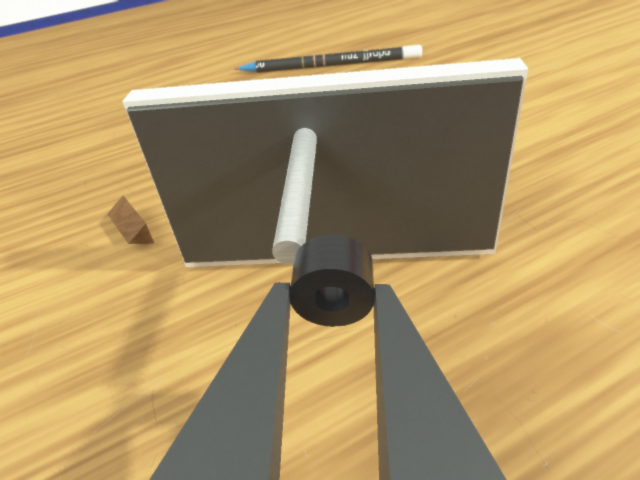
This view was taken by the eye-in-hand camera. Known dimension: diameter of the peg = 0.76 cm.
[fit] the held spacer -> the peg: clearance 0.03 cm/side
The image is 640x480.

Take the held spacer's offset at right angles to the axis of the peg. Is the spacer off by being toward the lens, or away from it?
Away from the lens, 1.1 mm.

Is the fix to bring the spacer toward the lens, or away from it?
Toward the lens, 1.1 mm.

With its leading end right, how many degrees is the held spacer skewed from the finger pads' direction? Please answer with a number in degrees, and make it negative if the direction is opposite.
1
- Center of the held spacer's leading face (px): [333, 263]
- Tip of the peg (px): [288, 252]
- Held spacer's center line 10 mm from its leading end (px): [331, 294]
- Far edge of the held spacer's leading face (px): [329, 290]
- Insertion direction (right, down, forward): [0.05, -0.64, 0.77]
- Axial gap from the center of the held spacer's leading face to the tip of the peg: 1.3 mm
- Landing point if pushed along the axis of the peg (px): [333, 260]
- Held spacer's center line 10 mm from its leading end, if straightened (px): [332, 294]
